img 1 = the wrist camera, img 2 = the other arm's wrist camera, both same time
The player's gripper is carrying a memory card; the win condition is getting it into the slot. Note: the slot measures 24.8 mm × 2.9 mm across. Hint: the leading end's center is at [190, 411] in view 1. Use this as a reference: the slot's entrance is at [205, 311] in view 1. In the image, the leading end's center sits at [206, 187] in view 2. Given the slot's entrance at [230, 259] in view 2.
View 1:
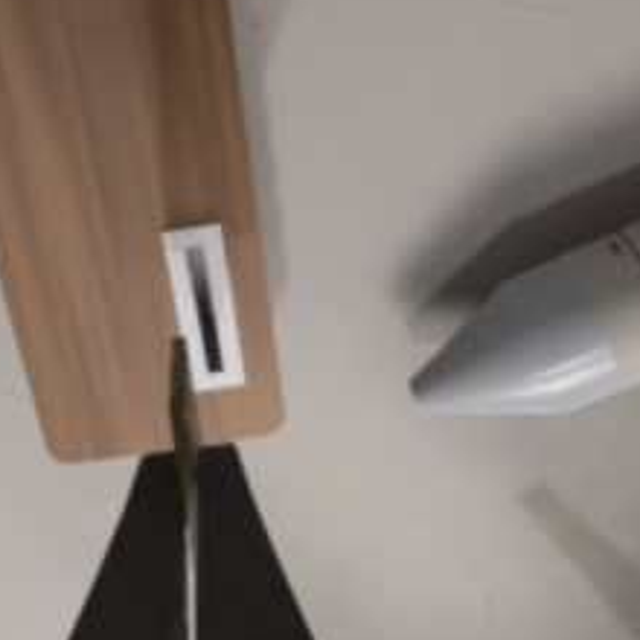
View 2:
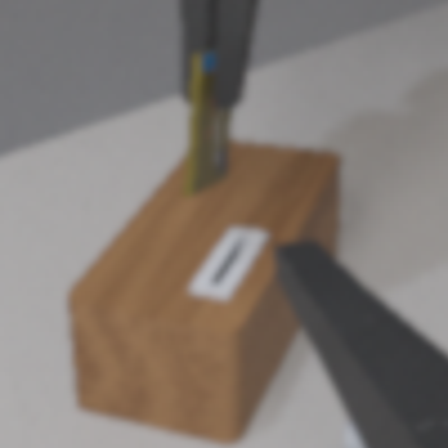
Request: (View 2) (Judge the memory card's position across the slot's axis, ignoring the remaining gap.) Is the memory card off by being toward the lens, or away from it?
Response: Toward the lens, 2.8 mm.
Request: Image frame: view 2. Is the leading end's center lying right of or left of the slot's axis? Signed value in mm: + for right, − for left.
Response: -5.3
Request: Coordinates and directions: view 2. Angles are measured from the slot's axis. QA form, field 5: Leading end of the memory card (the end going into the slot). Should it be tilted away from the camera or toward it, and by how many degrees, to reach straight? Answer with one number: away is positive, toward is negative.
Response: 14°
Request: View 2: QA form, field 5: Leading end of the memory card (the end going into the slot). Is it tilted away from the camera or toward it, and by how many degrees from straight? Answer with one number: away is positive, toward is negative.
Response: -14°
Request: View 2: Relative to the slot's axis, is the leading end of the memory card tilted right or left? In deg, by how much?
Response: left, 5°
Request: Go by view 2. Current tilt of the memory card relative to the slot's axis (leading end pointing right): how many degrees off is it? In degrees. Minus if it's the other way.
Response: -5
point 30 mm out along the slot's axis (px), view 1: [216, 418]
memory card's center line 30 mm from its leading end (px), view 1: [191, 494]
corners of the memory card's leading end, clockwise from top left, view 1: [172, 337], [185, 335], [208, 481], [194, 483]
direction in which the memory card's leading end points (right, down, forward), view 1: [0.01, -0.30, 0.95]
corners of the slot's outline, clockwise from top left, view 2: [240, 235], [251, 237], [219, 285], [207, 283]
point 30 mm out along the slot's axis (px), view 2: [228, 147]
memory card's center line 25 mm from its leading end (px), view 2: [213, 81]
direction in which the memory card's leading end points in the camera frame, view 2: [-0.03, 0.98, 0.21]
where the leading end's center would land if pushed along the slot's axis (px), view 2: [208, 265]
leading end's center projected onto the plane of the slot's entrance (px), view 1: [185, 337]
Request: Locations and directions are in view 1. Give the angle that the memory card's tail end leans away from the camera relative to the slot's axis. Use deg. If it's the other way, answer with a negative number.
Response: -15
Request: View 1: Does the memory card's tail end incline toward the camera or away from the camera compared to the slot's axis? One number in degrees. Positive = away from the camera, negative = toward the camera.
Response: -15
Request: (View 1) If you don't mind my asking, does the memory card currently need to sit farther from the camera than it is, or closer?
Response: closer
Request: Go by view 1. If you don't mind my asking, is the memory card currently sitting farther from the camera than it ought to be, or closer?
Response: farther
